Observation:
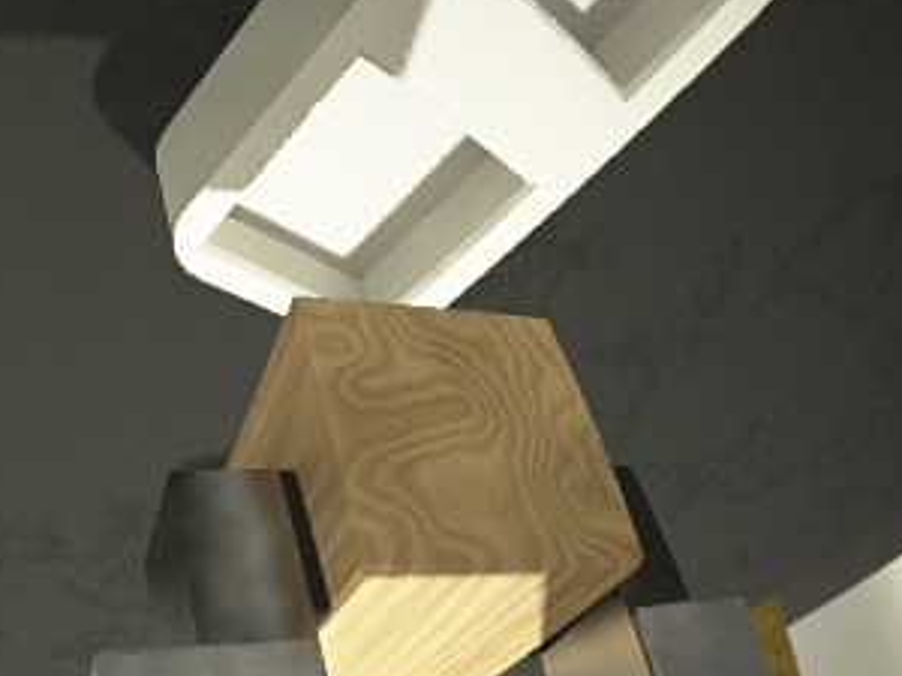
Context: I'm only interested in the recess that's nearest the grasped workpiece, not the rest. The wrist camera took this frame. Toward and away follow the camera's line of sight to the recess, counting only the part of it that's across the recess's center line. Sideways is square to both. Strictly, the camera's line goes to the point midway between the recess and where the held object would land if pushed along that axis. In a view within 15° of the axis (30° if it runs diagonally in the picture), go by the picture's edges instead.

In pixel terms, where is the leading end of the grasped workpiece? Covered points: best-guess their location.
(378, 395)

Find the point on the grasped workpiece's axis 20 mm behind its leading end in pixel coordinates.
(411, 509)

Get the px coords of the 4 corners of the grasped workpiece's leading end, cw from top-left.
(295, 295), (537, 318), (434, 468), (230, 464)

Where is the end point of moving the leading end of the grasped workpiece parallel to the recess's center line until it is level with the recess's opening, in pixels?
(317, 220)

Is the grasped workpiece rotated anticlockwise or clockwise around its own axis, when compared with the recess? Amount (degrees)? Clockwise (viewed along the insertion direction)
25° anticlockwise

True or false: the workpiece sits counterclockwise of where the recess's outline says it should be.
True.

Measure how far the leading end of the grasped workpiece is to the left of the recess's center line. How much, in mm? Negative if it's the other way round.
10.4

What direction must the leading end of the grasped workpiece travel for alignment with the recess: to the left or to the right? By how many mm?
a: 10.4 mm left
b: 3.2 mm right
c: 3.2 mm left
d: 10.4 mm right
d

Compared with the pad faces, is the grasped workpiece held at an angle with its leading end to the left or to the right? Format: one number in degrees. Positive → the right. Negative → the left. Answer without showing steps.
2

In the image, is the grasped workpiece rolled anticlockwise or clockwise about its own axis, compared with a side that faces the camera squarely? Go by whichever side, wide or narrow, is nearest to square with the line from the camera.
clockwise
